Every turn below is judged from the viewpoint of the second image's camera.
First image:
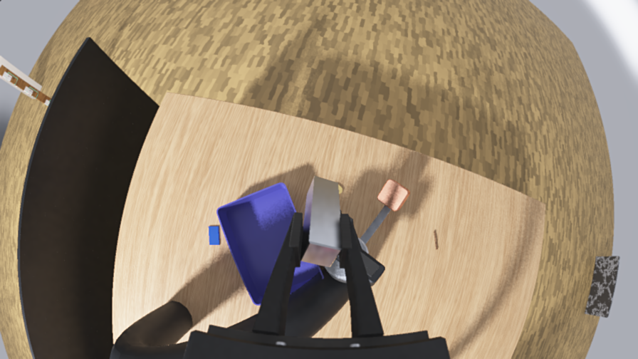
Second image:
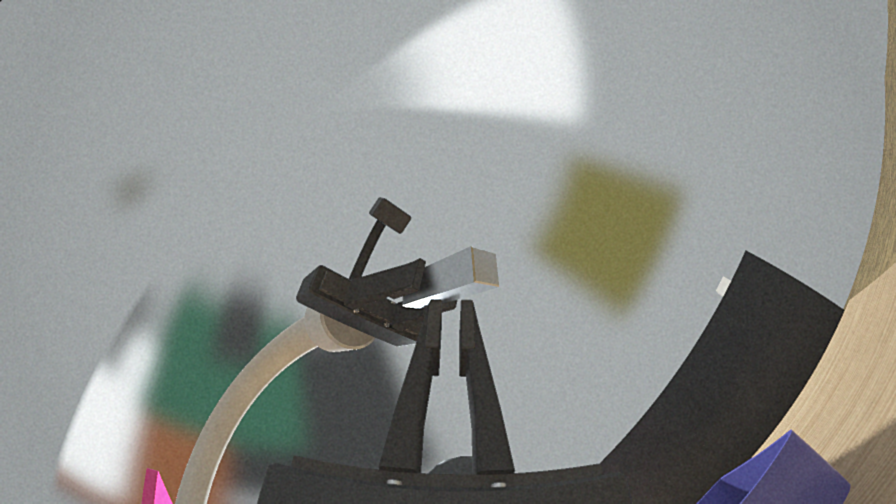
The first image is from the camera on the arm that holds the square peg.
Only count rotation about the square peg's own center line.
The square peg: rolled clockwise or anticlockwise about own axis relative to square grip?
anticlockwise
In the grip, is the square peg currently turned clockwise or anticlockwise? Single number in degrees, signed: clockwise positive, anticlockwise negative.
-18
